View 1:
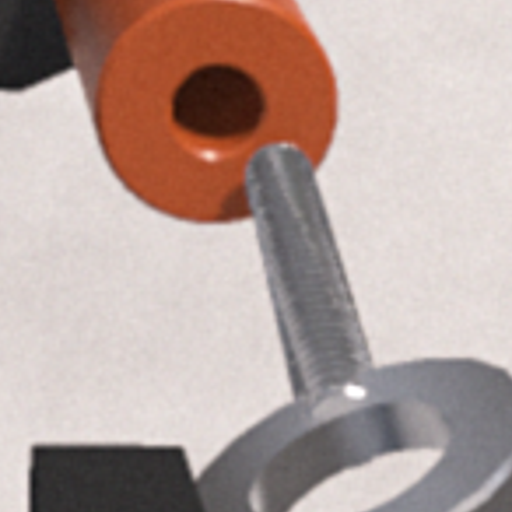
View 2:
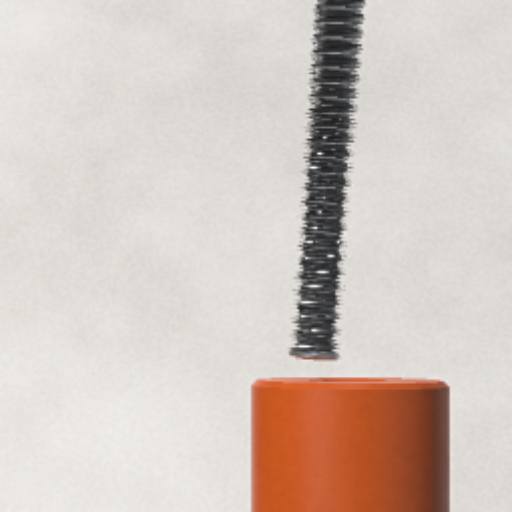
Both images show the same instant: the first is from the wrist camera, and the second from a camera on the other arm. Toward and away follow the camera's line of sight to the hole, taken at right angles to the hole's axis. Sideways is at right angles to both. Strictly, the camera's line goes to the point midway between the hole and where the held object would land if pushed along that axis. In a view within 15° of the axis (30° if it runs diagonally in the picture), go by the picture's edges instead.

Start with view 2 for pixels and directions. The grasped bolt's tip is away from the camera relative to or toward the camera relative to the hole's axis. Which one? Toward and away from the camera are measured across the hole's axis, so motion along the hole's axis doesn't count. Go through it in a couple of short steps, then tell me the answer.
View 2: leading end at (313, 358), hole at (348, 380)
View 1: leading end at (279, 174), hole at (217, 110)
Let g be the gap along the axis, d the offset away from view 2's camera, and s the offset to the right in view 2
s ≈ -2.5 mm
In view 2 it looks 1.6 mm out along the axis: 1.0 g + 0.03 d = 1.6
In view 1 it looks 4.5 mm out along the axis: 0.37 g + 0.91 d - 0.17 s = 4.5
Solving: g = 1.5 mm, d = 3.9 mm
So: away
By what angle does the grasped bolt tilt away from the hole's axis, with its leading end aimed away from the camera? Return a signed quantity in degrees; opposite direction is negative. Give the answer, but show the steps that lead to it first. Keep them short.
If it were straight, the grasped bolt would be seen about 89° from end-on
It's seen about 86° from end-on
Its tail end leans 89 - 86 = 3° toward the camera, so its leading end points away from the camera
So: 3
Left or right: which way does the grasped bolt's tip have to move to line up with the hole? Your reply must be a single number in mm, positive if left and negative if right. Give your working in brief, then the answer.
Leading end at (313, 358), hole at (348, 380)
Gap along the axis ≈ 1.5 mm
Pushed straight in, it lands at (313, 378)
Its miss has a component of 35.2 px left
Scale that way ≈ 13.98 px/mm
Offset = 35.2 / 13.98 = 2.5 mm
So: -2.5
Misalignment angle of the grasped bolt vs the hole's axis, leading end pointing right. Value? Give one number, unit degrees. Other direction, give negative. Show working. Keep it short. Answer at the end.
Leading end at (313, 358)
20 mm back along its center line: (333, 88)
If it were straight, that would be at (313, 89)
The difference has a component of 20.5 px right
At about 13.76 px/mm, that's 20.5 / 13.76 = 1.5 mm
Its tail end leans asin(1.5 / 20) = 4° that way, so its leading end points left
So: -4
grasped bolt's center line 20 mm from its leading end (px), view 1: (316, 315)
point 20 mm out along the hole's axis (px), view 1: (279, 253)
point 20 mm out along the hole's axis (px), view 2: (348, 101)
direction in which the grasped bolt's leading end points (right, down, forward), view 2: [-0.06, 1.00, 0.05]
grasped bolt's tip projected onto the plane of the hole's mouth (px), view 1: (274, 165)
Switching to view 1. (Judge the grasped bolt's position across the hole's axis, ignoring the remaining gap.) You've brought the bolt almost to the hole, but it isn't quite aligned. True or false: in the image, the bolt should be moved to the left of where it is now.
True
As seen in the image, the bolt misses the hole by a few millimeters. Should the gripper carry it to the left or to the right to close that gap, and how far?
To the left, 1.7 mm
